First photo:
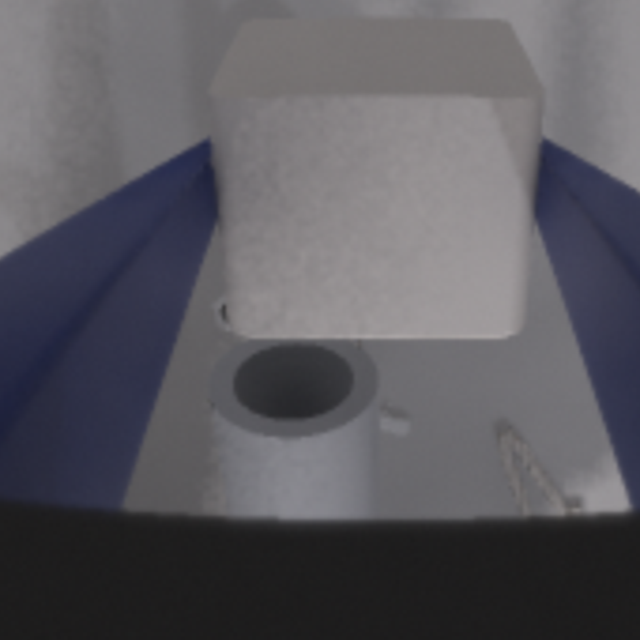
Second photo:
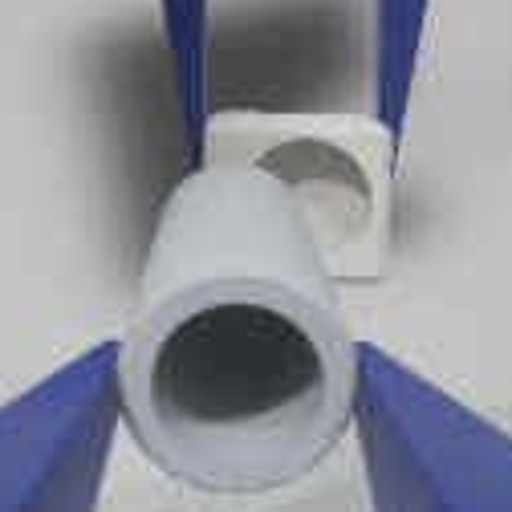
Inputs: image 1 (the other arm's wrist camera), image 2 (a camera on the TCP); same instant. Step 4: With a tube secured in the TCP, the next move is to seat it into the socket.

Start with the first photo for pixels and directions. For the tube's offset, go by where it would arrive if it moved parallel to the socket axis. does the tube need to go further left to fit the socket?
no
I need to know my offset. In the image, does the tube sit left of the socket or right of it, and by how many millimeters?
Left of it, 17 mm
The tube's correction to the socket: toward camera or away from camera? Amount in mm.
Toward camera, 4 mm.
